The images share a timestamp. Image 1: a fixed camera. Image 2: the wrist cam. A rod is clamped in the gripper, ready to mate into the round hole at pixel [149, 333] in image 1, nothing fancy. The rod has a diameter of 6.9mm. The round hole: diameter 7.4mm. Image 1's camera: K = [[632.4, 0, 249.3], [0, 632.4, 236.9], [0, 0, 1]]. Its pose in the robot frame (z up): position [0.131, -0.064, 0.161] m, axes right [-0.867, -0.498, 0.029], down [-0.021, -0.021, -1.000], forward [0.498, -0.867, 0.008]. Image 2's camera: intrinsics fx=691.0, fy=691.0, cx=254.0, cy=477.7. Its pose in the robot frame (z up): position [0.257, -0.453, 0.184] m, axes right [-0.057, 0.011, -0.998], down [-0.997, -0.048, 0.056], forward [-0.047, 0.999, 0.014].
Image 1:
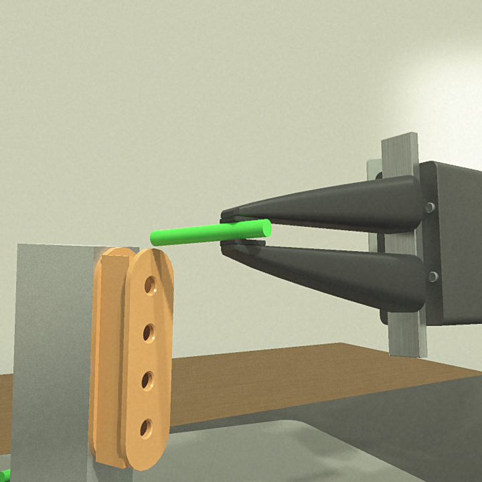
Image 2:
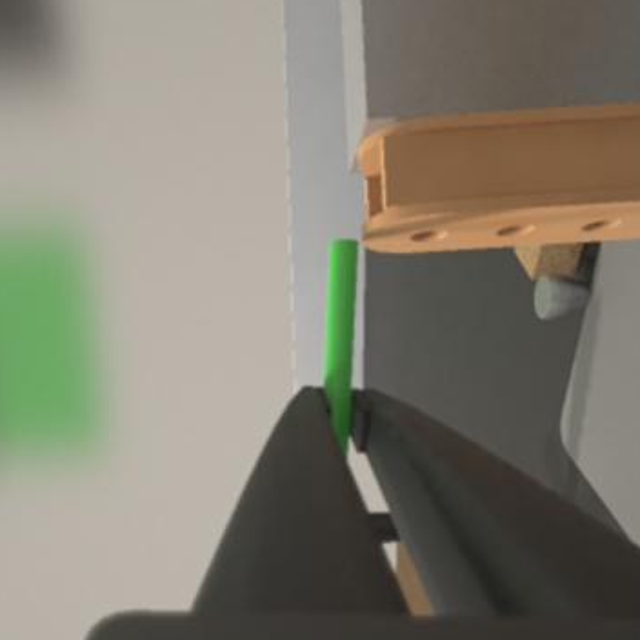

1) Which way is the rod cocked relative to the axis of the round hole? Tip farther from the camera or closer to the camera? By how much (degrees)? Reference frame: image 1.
farther, 4°

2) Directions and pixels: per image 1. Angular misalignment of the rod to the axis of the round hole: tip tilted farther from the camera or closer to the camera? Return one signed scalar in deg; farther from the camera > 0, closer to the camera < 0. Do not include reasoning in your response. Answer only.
4

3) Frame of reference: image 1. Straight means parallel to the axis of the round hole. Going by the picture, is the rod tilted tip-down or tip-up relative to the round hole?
tip-down

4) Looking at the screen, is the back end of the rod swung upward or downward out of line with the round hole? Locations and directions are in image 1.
upward
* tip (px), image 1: (155, 238)
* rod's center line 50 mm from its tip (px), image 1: (251, 229)
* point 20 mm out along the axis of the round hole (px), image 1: (187, 338)
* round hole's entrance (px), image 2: (514, 231)
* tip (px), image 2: (344, 242)
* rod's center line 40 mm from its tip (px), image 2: (336, 409)
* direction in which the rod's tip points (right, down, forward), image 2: [0.03, -0.99, -0.10]
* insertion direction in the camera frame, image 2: [-0.06, -1.00, -0.05]
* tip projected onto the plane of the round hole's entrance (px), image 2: (344, 239)
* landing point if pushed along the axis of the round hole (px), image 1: (154, 238)

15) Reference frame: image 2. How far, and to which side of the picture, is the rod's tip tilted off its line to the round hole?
6° to the right
